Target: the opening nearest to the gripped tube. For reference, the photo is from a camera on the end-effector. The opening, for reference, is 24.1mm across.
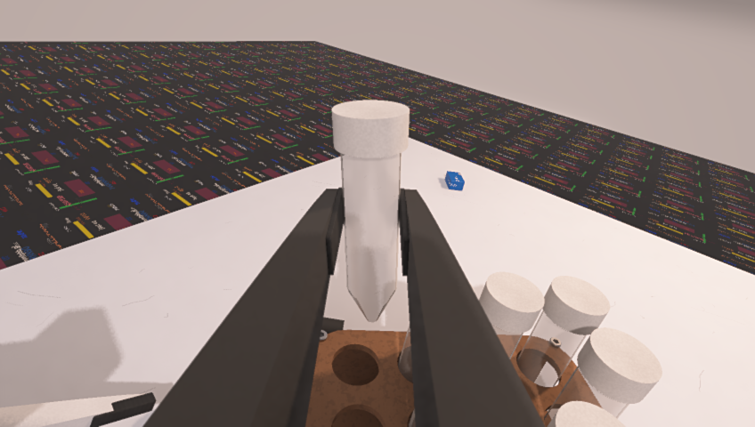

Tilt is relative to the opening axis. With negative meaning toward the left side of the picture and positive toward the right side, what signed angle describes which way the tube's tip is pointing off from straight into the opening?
+8.8°

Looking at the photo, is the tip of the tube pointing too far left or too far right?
It's pointing too far right.

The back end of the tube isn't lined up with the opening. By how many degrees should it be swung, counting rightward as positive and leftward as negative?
+8.8°

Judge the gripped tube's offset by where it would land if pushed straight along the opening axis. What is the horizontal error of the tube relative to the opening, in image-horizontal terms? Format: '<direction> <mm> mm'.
right 3.4 mm

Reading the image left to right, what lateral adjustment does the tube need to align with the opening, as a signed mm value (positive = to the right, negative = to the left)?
-3.4 mm

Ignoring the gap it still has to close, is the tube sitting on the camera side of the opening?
No

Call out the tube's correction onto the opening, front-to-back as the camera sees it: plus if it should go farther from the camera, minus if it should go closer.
-2.6 mm

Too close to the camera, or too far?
Too far.
